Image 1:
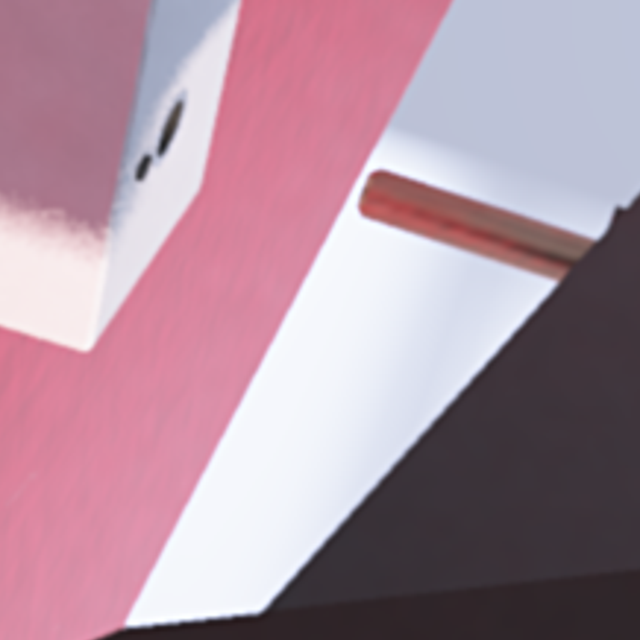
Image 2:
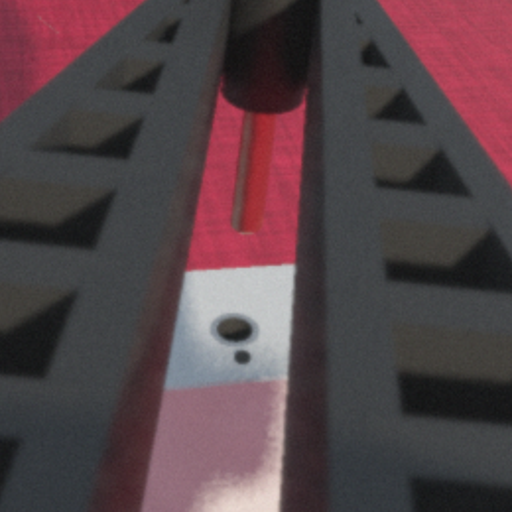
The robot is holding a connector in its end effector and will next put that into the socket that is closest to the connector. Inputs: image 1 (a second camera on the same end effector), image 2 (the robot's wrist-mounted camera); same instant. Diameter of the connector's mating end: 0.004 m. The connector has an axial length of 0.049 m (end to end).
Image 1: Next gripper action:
It's lined up and straight, so push it straight in.
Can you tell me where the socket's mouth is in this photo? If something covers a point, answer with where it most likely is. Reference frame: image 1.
[169, 128]
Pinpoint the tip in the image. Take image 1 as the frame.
[362, 189]
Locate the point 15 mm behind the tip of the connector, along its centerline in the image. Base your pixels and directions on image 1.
[556, 254]
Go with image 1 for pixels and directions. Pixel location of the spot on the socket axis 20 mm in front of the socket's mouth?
[432, 214]
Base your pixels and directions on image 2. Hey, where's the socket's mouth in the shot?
[234, 329]
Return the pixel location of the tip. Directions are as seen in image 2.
[245, 227]
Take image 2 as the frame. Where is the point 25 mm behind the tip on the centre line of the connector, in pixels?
[269, 38]
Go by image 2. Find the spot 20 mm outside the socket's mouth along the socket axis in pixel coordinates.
[252, 188]
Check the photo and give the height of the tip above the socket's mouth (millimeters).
15 mm
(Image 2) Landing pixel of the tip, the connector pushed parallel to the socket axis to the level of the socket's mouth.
[233, 329]
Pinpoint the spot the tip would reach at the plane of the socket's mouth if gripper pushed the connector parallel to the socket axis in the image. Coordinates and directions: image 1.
[170, 126]
